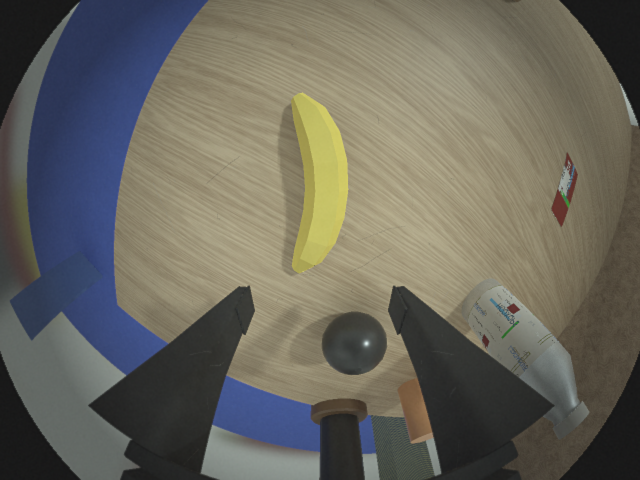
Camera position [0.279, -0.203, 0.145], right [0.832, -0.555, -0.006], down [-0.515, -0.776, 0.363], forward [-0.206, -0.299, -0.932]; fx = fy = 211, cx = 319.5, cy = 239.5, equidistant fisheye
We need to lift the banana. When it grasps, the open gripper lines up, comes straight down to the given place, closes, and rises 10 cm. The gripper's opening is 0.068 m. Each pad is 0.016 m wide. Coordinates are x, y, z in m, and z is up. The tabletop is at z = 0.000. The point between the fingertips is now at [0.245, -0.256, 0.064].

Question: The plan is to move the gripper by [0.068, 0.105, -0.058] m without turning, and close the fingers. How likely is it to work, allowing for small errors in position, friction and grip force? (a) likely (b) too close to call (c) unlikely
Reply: c
